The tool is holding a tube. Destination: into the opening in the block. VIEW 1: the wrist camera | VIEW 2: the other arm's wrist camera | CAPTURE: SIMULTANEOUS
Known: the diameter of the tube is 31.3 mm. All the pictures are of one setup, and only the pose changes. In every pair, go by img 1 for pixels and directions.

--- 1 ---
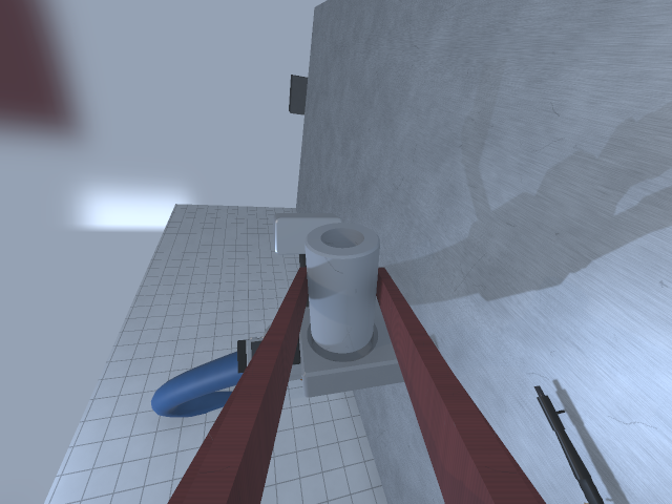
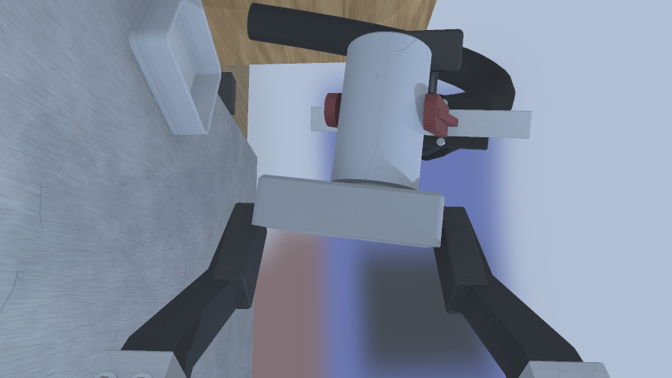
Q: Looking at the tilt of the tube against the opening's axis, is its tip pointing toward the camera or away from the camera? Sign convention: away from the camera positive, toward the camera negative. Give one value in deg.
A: 0.0
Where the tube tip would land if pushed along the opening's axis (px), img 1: (341, 332)

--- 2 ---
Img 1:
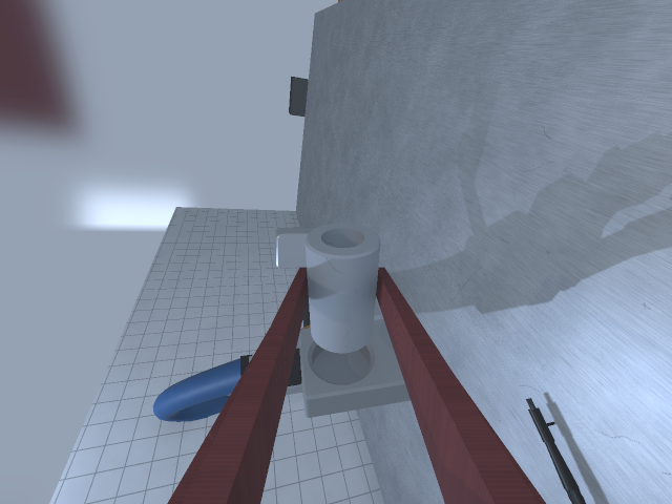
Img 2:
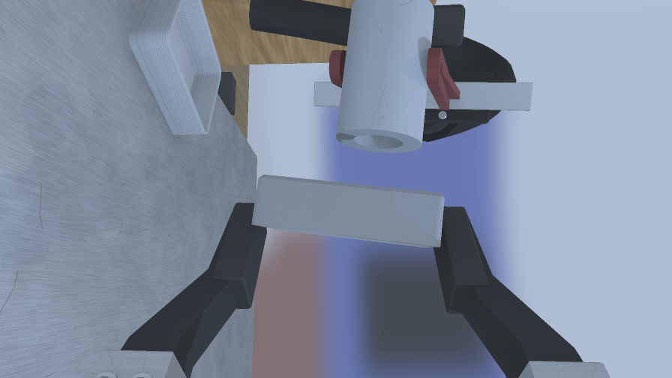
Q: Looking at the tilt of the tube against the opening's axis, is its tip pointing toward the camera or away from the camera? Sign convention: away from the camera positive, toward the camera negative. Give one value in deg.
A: 0.0
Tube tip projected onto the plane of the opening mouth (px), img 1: (341, 354)

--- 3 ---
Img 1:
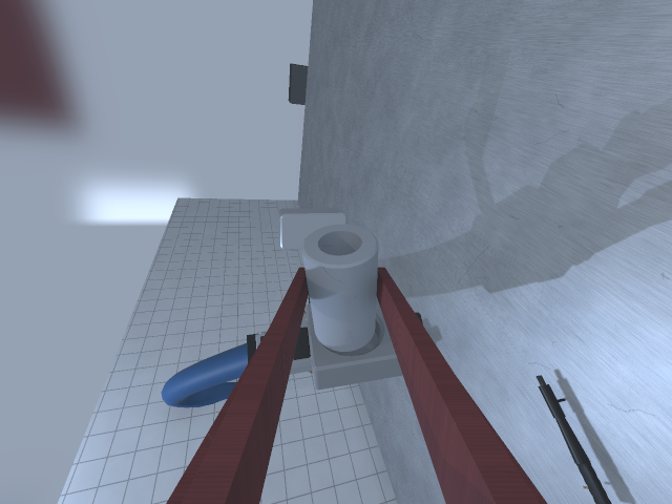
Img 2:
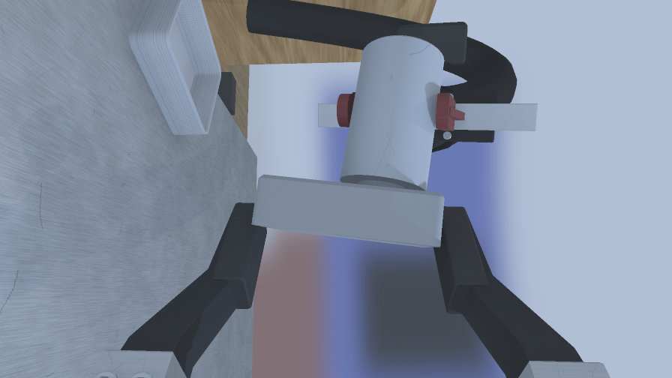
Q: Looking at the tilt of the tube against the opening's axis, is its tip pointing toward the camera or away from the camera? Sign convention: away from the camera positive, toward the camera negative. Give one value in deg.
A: 4.0
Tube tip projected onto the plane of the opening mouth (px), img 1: (344, 330)

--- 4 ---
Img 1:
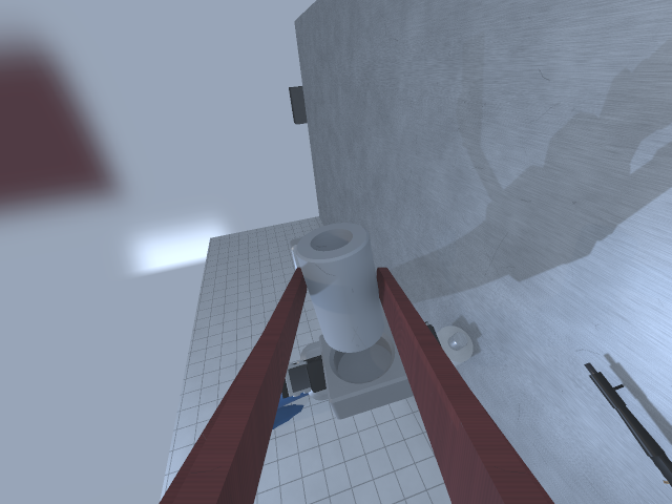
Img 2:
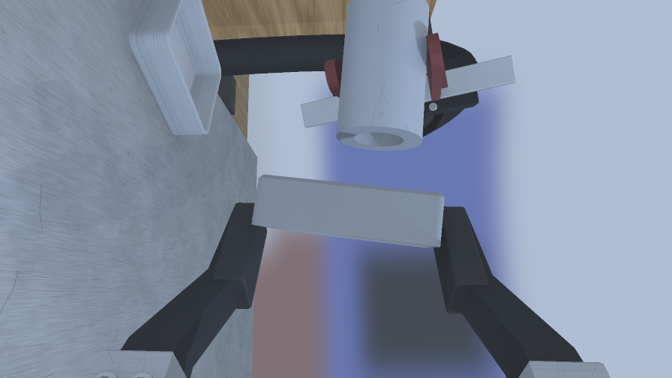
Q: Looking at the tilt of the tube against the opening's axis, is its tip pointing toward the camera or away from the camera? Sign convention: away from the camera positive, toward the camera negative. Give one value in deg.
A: 1.0
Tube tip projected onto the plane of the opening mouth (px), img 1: (361, 353)

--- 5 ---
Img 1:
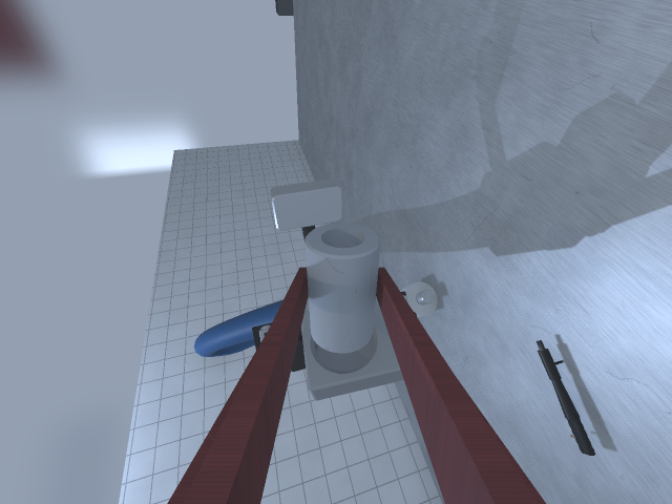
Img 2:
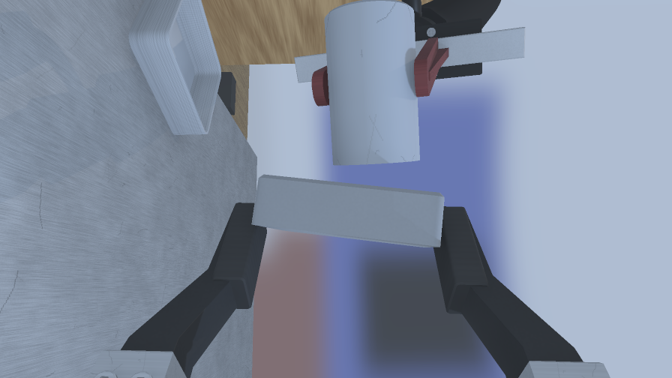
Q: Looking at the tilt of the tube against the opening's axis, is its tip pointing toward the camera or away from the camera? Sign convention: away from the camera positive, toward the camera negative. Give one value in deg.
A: -14.4
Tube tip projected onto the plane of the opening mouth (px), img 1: (343, 339)
